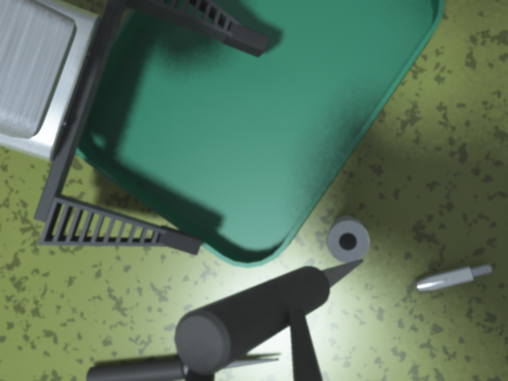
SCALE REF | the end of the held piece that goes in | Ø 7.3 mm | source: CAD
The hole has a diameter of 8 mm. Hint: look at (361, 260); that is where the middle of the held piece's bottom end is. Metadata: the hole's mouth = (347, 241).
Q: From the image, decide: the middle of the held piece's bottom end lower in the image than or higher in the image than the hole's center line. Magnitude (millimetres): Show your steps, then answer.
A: Leading end at (361, 260), hole at (347, 241)
Gap along the axis ≈ 39.7 mm
Pushed straight in, it lands at (358, 250)
Its miss has a component of 8.4 px toward the bottom of the picture
Scale that way ≈ 2.23 px/mm
Offset = 8.4 / 2.23 = 3.8 mm
So: 3.8 mm lower
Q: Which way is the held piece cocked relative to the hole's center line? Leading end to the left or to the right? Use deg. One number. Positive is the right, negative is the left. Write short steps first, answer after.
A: Leading end at (361, 260)
50 mm back along its center line: (316, 283)
If it were straight, that would be at (368, 282)
The difference has a component of 51.9 px to the left
At about 3.54 px/mm, that's 51.9 / 3.54 = 14.7 mm
Its tail end leans asin(14.7 / 50) = 17° that way, so its leading end points to the right
So: 17
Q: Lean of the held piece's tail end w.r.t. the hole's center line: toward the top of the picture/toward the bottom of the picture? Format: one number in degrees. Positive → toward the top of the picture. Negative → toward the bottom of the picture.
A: -1
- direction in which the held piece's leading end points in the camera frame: [0.44, -0.02, 0.90]
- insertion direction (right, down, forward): [0.16, 0.01, 0.99]
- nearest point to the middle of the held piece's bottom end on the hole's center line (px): (349, 250)
